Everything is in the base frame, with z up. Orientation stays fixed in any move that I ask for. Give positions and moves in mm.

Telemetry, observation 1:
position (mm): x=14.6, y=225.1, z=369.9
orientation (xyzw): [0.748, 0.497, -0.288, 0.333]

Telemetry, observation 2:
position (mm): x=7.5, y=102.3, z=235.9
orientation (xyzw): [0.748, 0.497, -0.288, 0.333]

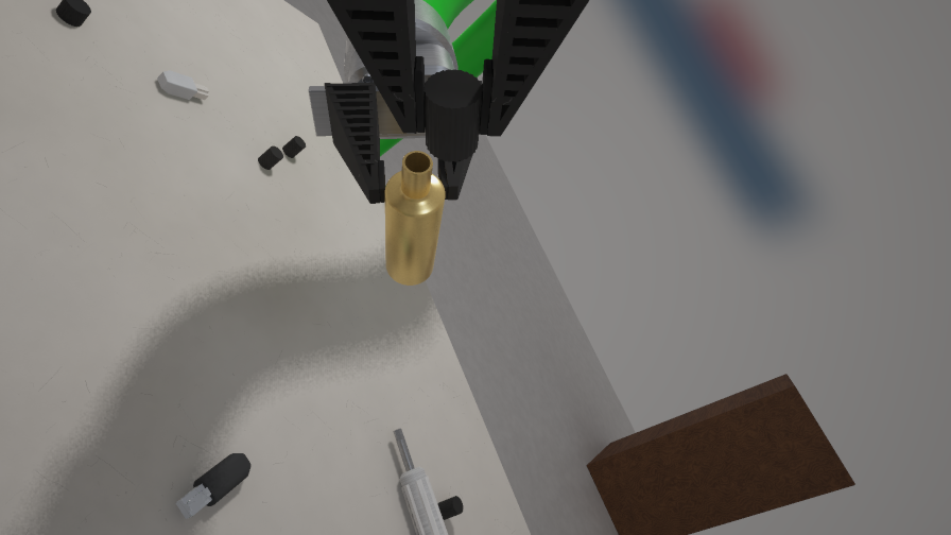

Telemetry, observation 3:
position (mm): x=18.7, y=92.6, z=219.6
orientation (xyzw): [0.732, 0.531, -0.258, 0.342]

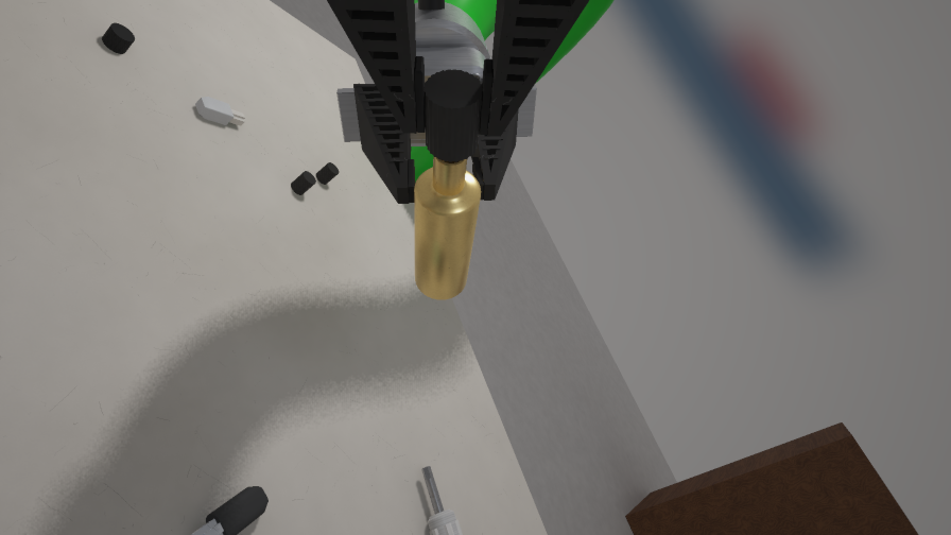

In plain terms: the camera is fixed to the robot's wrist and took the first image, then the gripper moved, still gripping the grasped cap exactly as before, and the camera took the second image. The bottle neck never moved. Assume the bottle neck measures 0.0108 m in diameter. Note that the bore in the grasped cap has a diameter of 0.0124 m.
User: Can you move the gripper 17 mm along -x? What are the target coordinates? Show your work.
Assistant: Now at x=18.7, y=92.6, z=219.6
Move by x=-17.0, y=0.0, z=0.0
x: 18.7 - 17.0 = 1.7
y: 92.6 + 0.0 = 92.6
z: 219.6 + 0.0 = 219.6
Answer: x=1.7, y=92.6, z=219.6
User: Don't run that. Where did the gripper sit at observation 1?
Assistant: x=14.6, y=225.1, z=369.9
